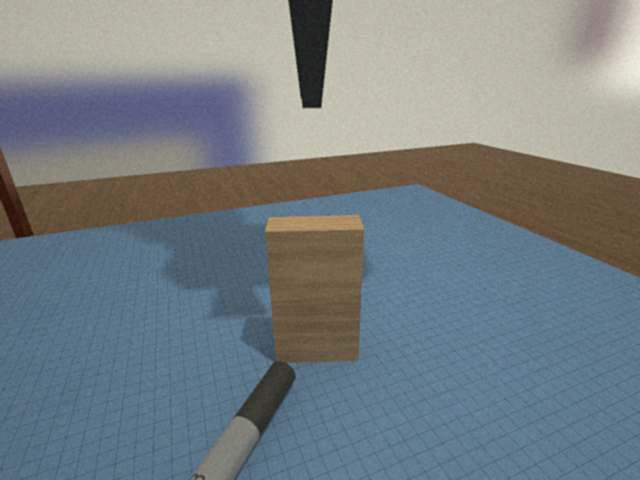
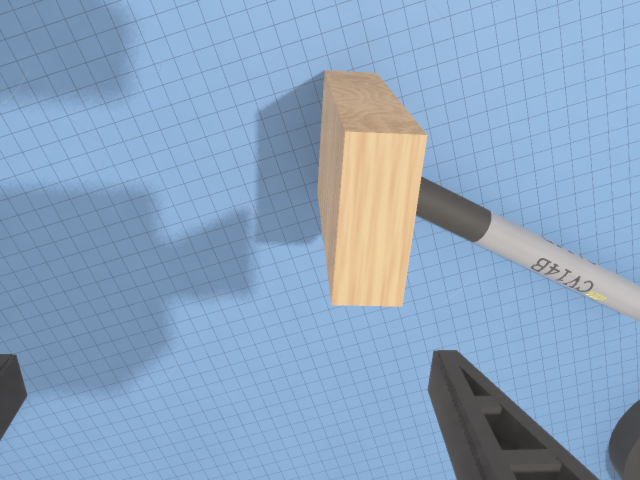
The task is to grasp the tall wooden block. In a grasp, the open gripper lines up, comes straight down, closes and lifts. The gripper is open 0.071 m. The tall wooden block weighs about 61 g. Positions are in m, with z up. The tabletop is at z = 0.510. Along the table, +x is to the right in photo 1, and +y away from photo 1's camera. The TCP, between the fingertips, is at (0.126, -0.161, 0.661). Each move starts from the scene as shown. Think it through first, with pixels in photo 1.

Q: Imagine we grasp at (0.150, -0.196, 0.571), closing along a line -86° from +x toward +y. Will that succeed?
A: Open fingertips: (344, 244) and (361, 305)
Their height above the table: 0.061 m
Way in: clear.
The fingers overlap it by 0.030 m from their tips.
Width at the pads: 0.021 m
Once gripped, the pads press on it head-on.
Weight: about 61 g
Center of mass: (315, 292), 0.021 m horizontally from the middle of where it's gripped
The pads can hold that.
Answer: Yes

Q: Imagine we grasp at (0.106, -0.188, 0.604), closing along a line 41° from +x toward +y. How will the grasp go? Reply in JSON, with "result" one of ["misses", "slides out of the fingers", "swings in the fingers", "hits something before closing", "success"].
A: Open fingertips: (216, 229) and (321, 200)
Their height above the table: 0.094 m
Way in: clear.
Between the pads: nothing. They close 0.003 m short of it.
Answer: {"result": "misses"}

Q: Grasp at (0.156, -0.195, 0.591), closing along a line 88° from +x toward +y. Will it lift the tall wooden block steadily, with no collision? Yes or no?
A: Open fingertips: (368, 269) and (359, 215)
Their height above the table: 0.081 m
Way in: clear.
The fingers overlap it by 0.010 m from their tips.
Width at the pads: 0.021 m
Once gripped, the pads press on it head-on.
Weight: about 61 g
Center of mass: (315, 292), 0.026 m horizontally from the middle of where it's gripped
The pads can hold that.
Answer: Yes
